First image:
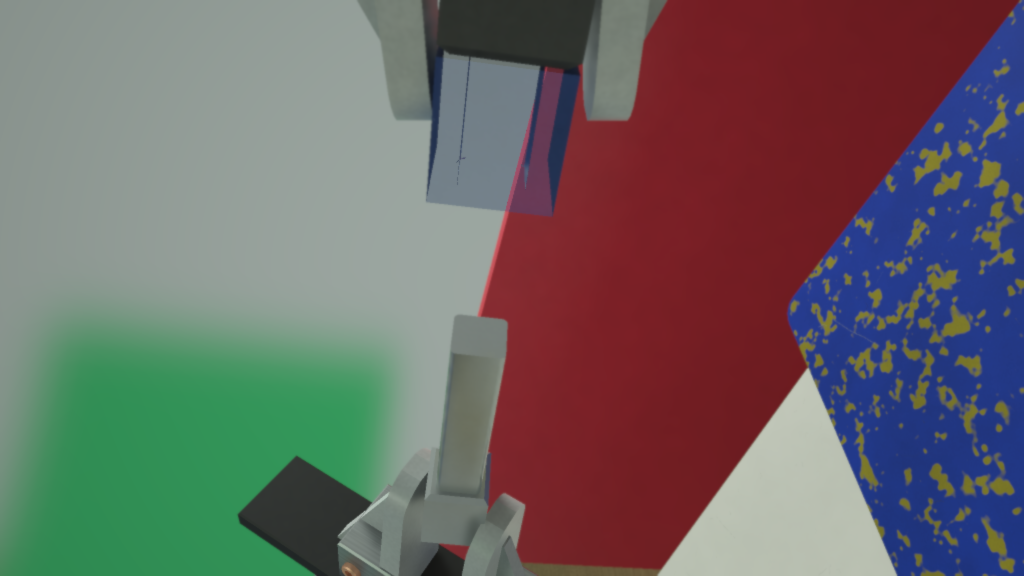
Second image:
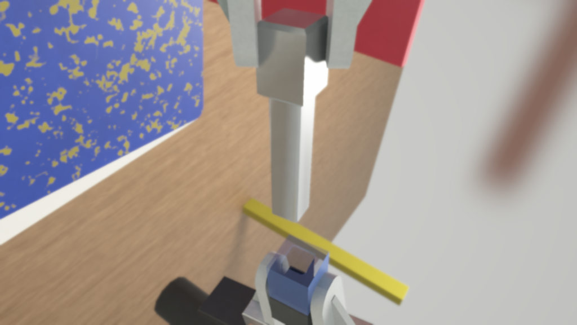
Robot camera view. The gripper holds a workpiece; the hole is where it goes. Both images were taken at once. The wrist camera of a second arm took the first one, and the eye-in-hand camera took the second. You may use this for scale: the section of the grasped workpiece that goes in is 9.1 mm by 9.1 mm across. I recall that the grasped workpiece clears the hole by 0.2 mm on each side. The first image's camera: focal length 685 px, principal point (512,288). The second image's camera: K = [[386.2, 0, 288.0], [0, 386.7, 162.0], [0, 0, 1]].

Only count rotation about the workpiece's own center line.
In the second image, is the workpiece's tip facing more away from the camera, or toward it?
Away
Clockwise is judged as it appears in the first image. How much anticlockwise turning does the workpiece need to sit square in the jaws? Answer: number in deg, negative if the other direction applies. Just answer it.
-28
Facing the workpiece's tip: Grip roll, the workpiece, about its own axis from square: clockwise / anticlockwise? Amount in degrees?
28° anticlockwise
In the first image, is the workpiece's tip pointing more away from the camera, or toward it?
Toward
